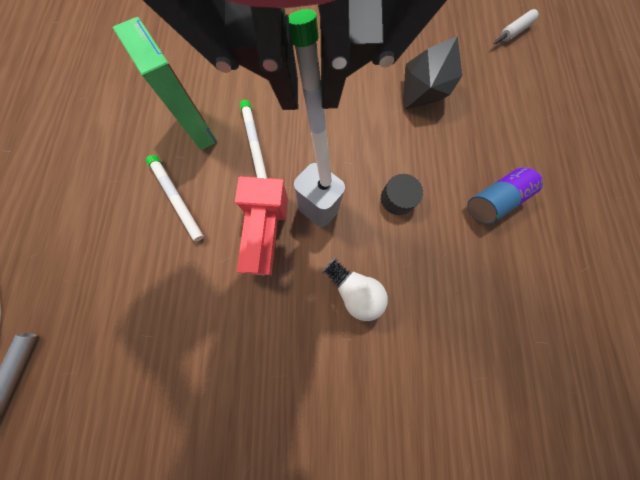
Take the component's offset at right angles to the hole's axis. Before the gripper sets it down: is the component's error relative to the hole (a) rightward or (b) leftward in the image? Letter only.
a
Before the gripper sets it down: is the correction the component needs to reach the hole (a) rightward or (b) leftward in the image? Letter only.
b
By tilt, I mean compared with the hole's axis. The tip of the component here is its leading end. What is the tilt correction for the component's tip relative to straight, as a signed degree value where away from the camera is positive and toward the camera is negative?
+11°
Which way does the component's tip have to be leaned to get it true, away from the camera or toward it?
Away
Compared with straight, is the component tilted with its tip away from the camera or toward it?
It's tilted with its tip toward the camera.
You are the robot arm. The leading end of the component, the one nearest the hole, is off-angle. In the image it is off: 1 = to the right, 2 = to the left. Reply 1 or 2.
1
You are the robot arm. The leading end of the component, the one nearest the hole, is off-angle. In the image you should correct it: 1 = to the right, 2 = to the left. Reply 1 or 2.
2
